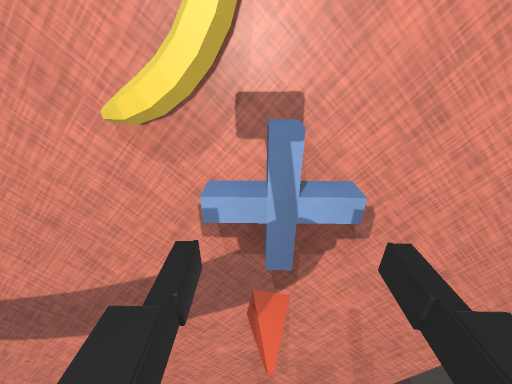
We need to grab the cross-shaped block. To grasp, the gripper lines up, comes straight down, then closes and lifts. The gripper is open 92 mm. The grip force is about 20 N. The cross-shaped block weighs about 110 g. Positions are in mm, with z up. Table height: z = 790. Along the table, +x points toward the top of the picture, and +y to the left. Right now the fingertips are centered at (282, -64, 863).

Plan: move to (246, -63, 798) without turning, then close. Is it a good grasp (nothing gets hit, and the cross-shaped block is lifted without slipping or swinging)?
Yes.

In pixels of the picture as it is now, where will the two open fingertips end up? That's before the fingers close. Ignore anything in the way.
(222, 231) and (331, 232)

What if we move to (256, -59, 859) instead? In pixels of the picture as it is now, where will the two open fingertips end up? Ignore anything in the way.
(198, 282) and (357, 284)

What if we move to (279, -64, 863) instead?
(201, 258) and (380, 260)
